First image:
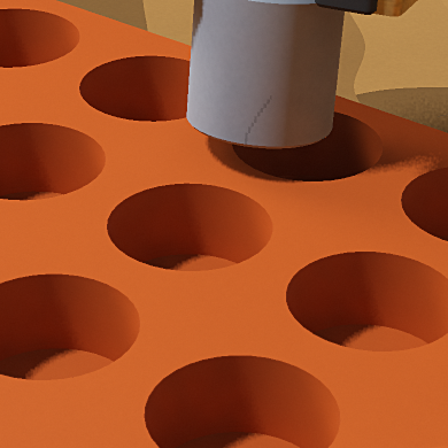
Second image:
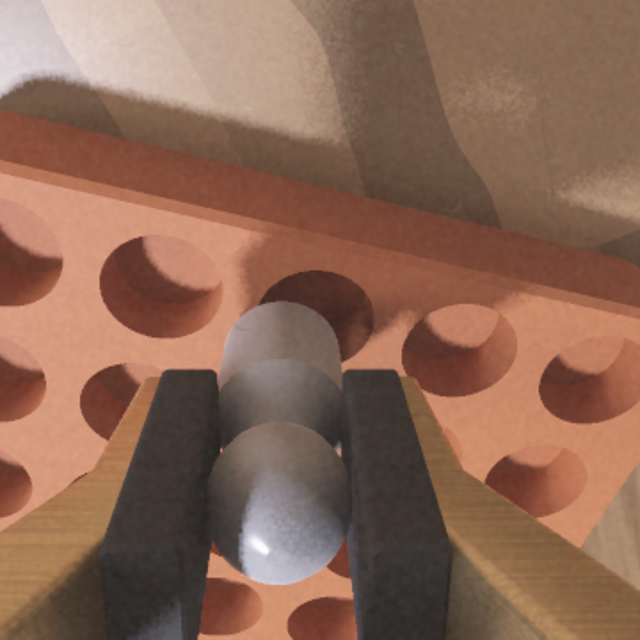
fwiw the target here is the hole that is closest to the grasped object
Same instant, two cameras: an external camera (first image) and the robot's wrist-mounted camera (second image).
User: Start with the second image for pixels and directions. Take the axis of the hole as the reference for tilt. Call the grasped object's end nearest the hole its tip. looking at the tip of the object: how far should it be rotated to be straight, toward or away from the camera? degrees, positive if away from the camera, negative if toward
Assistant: -9°

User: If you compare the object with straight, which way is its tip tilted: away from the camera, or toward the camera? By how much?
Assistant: Away from the camera, 9 degrees

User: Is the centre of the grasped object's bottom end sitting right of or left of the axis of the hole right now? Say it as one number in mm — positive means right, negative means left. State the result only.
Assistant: -6.0

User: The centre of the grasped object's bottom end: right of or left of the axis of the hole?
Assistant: Left

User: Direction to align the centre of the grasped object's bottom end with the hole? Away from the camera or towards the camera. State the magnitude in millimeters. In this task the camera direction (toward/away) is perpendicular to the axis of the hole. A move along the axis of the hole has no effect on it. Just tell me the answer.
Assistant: Towards, 3.7 mm

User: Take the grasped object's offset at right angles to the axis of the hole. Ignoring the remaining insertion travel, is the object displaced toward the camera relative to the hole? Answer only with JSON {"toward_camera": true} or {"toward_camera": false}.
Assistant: {"toward_camera": false}
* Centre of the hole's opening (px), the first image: (307, 143)
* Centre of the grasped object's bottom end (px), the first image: (259, 124)
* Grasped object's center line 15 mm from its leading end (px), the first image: (268, 18)
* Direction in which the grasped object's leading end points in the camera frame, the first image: [-0.09, 0.90, 0.44]
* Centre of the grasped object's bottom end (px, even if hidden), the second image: (281, 352)
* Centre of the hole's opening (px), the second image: (314, 321)
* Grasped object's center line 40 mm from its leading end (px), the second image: (278, 524)
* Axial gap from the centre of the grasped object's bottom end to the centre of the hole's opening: 3.7 mm
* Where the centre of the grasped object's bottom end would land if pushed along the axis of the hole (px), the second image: (281, 339)
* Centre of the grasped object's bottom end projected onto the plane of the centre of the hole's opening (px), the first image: (258, 147)

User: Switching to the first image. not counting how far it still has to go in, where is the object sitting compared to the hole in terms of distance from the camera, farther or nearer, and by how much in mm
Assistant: nearer, 2.0 mm
